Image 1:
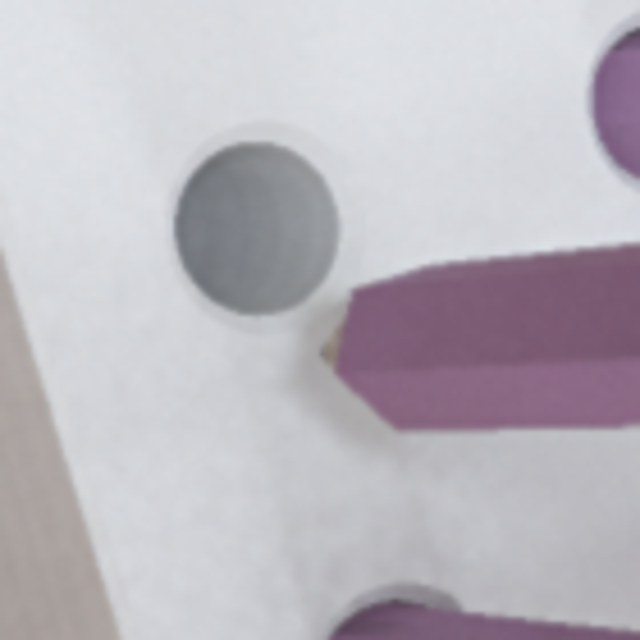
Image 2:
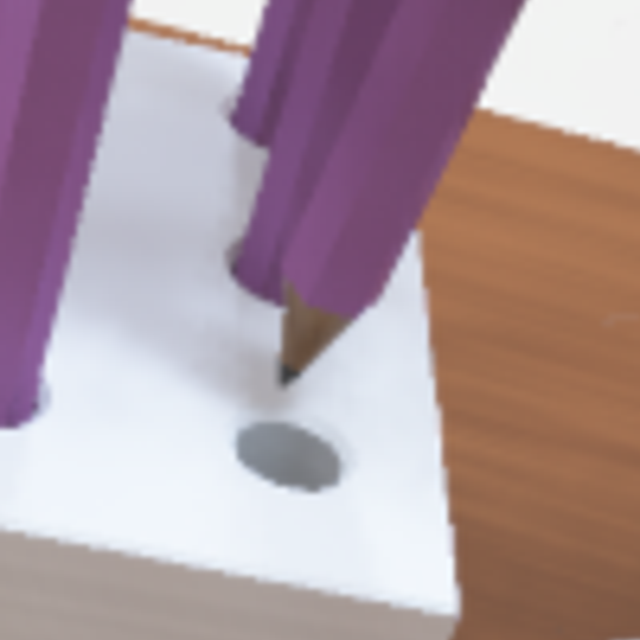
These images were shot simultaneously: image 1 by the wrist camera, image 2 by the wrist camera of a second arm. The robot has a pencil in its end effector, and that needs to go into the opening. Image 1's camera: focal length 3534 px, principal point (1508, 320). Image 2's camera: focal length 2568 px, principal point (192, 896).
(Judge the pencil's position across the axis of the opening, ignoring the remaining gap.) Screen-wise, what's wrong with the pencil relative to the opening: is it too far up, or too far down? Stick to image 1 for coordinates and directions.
It's too far down on the screen.
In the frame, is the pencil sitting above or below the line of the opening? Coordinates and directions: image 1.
Below
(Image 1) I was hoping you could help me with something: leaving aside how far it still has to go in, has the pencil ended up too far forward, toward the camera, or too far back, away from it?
back
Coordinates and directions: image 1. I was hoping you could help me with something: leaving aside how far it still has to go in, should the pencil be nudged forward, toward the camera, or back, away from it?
forward
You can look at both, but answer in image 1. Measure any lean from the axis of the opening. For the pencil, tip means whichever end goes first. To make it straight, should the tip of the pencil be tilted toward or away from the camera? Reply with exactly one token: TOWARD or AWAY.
TOWARD
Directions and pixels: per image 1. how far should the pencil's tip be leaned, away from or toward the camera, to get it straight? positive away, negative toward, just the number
-6°
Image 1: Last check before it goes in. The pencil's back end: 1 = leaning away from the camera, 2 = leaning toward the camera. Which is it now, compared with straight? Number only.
2
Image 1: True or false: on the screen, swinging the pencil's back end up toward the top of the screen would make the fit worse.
True
